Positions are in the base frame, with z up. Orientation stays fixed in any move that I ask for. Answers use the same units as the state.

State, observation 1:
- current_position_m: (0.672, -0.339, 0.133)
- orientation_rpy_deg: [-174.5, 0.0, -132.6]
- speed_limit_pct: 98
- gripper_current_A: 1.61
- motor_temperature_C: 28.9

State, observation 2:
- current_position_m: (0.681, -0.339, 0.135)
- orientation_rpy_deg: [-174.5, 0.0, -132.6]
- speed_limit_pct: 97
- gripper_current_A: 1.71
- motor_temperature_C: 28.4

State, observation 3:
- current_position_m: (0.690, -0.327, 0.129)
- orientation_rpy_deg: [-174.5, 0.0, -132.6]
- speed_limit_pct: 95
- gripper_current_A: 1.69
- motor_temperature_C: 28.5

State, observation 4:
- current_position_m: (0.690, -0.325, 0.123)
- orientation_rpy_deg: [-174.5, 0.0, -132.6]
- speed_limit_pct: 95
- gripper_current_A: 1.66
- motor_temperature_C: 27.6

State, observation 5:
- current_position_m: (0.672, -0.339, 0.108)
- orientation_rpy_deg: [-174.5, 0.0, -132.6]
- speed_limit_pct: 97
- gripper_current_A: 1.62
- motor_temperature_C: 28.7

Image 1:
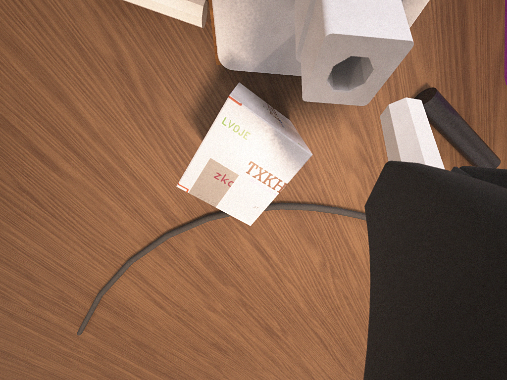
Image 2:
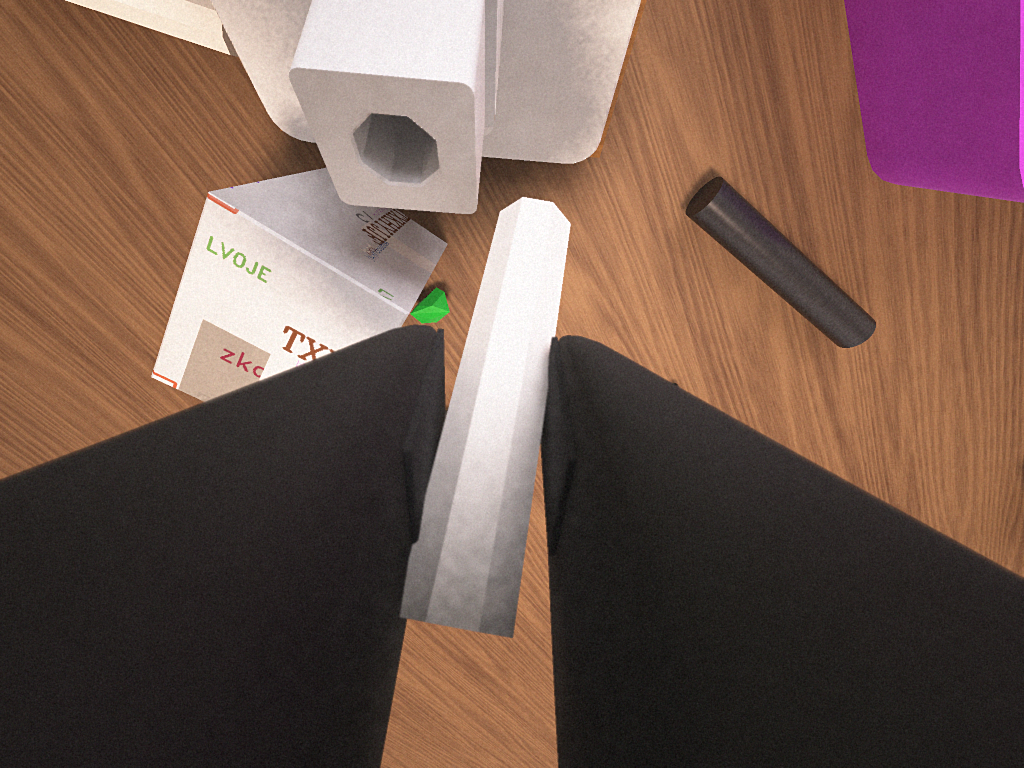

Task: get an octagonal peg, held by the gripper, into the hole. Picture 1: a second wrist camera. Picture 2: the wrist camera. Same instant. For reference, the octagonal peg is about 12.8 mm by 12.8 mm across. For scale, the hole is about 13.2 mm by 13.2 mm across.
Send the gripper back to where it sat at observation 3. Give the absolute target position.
(0.690, -0.327, 0.129)
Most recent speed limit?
97%
